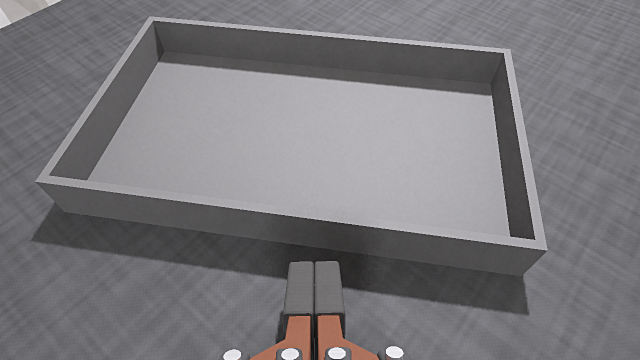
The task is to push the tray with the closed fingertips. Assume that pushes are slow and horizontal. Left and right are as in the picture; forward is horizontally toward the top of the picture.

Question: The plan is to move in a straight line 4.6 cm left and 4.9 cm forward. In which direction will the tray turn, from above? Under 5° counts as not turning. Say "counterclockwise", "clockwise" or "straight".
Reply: clockwise
